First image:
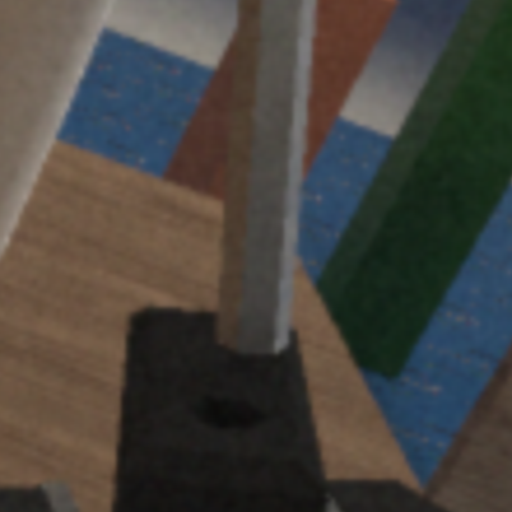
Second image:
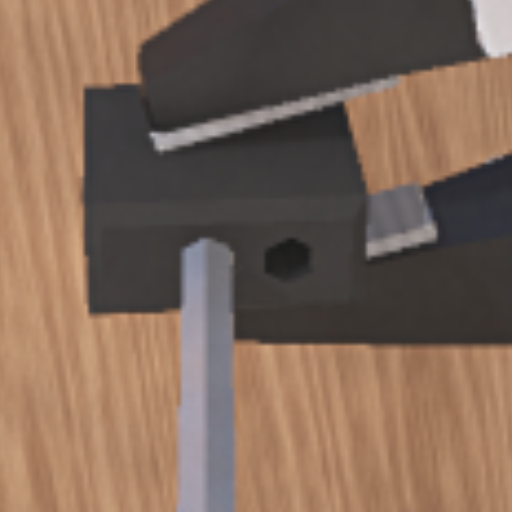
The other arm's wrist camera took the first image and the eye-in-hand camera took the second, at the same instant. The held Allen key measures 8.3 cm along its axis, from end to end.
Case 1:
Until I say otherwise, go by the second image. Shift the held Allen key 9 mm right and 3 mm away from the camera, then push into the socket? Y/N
No. Swing the held Allen key's rear end 4° right, pivoting on its tip. Roll it 4° clockwise, as seen from its rear end. Then make that move, and push it straight in.
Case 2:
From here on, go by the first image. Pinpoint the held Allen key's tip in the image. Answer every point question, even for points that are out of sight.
(251, 346)
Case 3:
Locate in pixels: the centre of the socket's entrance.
(226, 412)
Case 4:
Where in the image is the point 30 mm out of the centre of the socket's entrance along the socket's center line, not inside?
(266, 40)
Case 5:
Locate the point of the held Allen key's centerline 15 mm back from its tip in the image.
(264, 170)
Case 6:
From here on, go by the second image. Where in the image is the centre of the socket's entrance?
(289, 260)
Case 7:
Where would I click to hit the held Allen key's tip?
(207, 257)
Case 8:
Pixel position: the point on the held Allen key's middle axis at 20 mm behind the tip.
(207, 377)
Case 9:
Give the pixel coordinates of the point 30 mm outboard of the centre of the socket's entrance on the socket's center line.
(321, 439)
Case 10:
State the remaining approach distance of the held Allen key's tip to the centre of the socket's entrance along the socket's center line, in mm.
2 mm
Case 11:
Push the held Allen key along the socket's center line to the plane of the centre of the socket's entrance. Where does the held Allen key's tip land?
(206, 247)
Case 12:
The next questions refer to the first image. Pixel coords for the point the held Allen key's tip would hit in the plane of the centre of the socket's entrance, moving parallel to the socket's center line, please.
(249, 367)
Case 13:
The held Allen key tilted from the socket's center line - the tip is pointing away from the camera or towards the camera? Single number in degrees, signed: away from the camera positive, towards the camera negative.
-3
